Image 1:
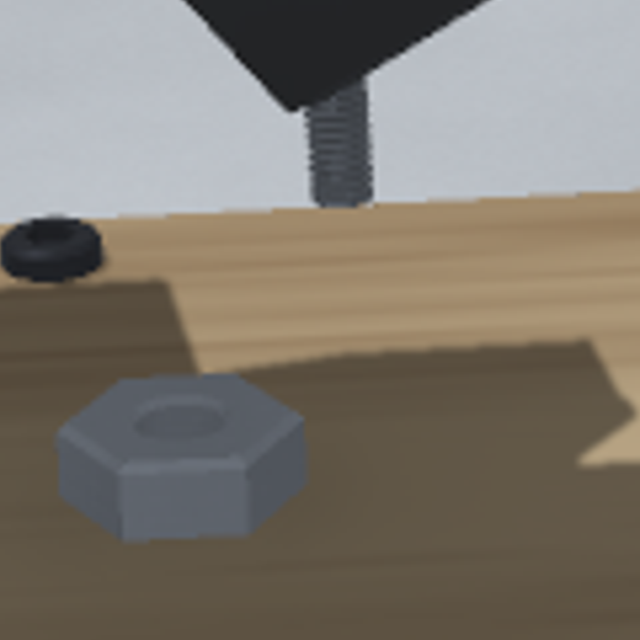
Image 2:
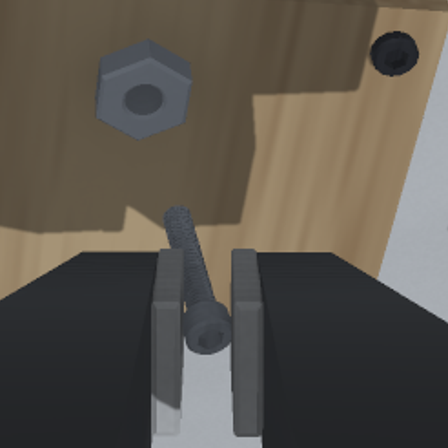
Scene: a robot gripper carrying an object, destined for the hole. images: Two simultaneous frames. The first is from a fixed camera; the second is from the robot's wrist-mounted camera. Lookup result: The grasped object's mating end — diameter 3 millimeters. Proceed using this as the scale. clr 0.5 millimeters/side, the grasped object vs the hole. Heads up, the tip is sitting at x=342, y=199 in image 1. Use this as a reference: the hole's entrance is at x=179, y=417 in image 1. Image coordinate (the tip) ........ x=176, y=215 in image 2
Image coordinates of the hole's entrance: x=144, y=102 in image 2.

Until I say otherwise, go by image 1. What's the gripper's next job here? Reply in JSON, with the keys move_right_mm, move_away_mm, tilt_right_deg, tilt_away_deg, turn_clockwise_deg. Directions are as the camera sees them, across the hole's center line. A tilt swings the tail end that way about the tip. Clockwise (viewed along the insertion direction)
{"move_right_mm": -7.7, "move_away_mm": -4.0, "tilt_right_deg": 1, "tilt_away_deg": -6, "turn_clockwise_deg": 0}
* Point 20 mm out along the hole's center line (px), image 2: x=156, y=236
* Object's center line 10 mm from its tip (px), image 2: x=195, y=286
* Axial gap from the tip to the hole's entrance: 8.5 mm
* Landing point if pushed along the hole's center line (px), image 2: x=170, y=160
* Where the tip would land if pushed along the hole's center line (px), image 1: x=349, y=372
